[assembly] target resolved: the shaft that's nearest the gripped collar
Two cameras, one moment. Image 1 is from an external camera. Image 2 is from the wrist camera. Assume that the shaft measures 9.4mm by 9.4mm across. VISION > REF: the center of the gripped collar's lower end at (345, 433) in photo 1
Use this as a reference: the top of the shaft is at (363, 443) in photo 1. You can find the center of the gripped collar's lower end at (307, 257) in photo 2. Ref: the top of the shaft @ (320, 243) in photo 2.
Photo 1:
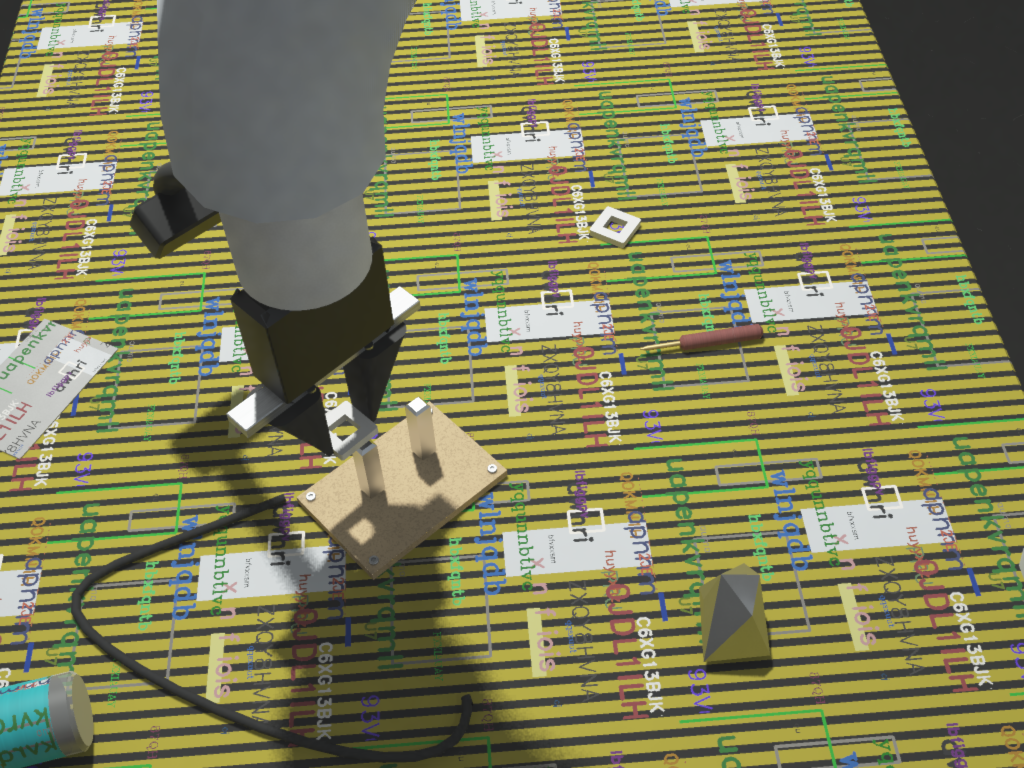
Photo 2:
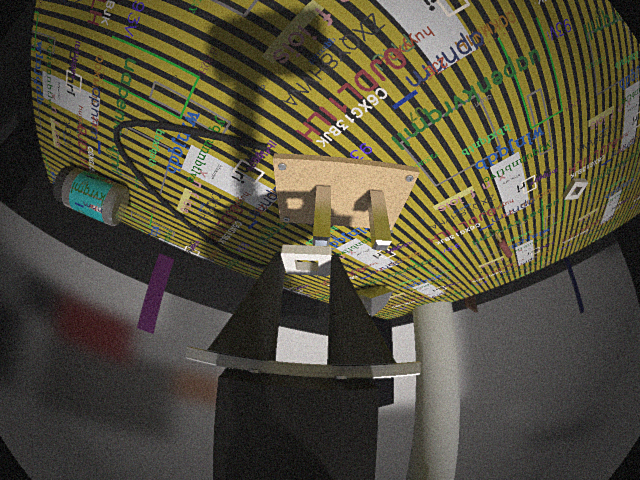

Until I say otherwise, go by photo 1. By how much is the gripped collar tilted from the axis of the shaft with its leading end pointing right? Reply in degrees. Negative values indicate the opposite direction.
0
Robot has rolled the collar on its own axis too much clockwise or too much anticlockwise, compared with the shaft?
anticlockwise
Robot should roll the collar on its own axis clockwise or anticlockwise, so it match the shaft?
clockwise
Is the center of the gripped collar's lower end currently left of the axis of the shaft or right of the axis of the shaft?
Left
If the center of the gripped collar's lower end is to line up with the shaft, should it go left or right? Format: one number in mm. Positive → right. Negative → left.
7.6
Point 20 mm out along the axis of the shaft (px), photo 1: (358, 419)
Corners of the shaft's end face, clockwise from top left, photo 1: (354, 443), (364, 435), (372, 443), (362, 450)
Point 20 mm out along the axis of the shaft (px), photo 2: (319, 276)
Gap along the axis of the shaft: 11.0 mm
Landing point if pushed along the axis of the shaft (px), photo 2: (309, 239)
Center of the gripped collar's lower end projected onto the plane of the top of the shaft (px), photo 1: (348, 446)
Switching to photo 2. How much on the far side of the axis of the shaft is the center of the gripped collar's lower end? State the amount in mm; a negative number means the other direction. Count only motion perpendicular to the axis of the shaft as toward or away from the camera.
-3.7
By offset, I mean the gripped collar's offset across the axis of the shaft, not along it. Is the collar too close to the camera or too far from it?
Too close
